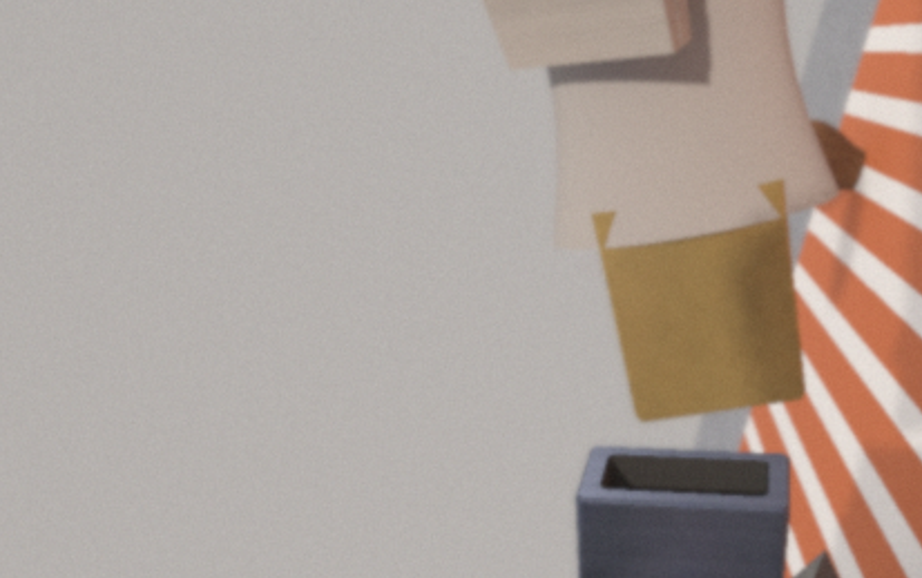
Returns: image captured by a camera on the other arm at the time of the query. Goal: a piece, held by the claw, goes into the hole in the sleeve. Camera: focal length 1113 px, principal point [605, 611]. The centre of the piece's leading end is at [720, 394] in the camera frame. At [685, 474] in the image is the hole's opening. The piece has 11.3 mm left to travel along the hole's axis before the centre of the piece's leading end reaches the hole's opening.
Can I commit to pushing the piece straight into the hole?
No. Tilt the piece's tail end 10° right and 5° away from the camera, pivoting on its leading end. Turn it 3° clockwise, as seen from its tail end. Move the piece 3.2 mm left and 4.7 mm away from the camera. Then slide it straight in.

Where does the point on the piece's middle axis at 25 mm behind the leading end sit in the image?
[678, 131]

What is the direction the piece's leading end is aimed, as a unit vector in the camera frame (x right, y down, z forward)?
[0.21, 0.76, 0.62]

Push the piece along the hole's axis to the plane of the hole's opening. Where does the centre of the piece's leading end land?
[716, 496]

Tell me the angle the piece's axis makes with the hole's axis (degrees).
12°
